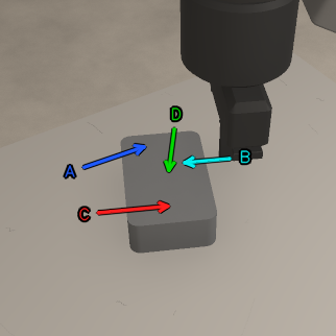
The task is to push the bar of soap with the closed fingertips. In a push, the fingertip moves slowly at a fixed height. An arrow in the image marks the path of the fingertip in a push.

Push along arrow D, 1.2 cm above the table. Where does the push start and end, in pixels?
From [174, 129] to [168, 170]

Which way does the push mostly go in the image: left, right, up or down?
down

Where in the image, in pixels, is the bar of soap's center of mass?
[166, 188]

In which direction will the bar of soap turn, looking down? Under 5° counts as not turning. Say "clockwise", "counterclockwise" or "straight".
straight
